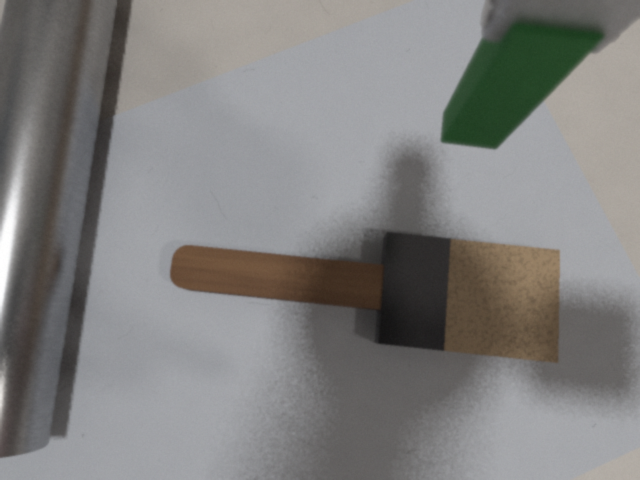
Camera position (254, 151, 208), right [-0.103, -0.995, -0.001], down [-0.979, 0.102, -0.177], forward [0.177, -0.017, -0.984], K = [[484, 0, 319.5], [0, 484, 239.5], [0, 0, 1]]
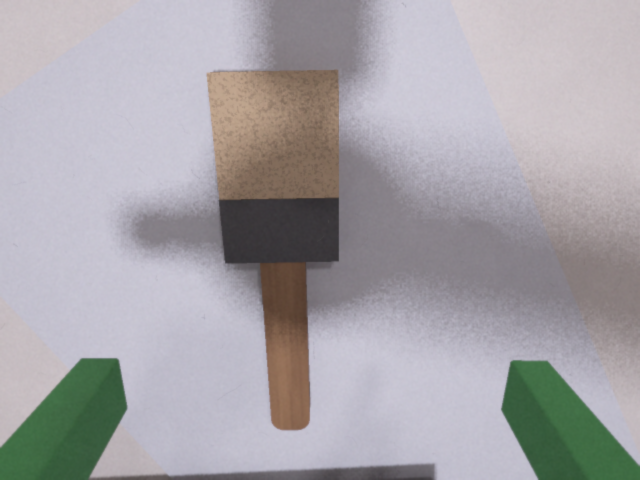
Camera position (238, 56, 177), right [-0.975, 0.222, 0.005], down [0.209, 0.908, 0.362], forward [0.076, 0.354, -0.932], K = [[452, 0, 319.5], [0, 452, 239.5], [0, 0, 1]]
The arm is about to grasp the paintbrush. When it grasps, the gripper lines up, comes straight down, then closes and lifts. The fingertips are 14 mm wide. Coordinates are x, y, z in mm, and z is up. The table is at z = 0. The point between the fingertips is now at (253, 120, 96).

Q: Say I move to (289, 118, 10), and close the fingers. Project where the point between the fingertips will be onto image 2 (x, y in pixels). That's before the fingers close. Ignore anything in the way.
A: (228, 256)

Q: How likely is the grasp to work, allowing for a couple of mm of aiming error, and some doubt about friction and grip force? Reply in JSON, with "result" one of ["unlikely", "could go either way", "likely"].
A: {"result": "unlikely"}

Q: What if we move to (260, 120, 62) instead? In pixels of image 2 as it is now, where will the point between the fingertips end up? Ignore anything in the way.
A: (291, 313)

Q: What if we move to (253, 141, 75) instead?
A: (332, 394)

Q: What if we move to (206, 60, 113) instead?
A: (566, 33)

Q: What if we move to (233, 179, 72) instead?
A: (420, 473)
